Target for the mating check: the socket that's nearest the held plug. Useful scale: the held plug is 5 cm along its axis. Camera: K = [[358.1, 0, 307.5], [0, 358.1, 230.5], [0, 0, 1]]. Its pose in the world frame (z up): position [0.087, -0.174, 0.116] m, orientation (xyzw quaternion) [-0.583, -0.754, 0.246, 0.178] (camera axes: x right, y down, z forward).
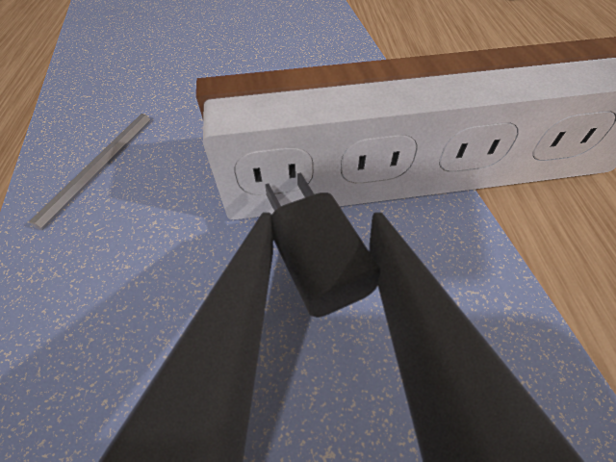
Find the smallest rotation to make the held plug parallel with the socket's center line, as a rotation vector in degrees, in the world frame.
[0, -1, -16]
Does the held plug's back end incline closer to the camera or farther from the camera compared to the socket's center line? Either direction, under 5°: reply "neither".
neither
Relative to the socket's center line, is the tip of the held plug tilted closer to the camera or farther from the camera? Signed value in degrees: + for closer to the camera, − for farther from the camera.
+1
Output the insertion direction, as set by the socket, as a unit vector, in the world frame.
[-0.92, -0.40, 0.00]
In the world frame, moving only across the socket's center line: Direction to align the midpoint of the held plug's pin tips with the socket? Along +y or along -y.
-y
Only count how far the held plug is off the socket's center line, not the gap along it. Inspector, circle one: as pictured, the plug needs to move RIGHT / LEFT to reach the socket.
Left
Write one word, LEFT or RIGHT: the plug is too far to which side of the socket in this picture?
RIGHT
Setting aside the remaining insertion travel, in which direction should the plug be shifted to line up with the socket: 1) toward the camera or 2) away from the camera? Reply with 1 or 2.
1
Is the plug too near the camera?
No
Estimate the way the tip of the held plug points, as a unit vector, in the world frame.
[-0.77, -0.64, 0.01]
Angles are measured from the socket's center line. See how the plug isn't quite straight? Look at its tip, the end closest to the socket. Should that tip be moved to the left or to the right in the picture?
Right
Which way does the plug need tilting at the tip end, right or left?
Right
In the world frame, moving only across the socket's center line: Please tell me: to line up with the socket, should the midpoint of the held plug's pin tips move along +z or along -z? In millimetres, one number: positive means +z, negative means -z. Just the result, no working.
+3.8
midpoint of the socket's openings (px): (274, 173)
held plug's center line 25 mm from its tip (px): (311, 233)
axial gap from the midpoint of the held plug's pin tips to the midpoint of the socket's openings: 2.1 mm
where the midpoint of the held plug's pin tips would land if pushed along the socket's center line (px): (282, 179)
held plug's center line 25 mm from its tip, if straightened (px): (291, 238)
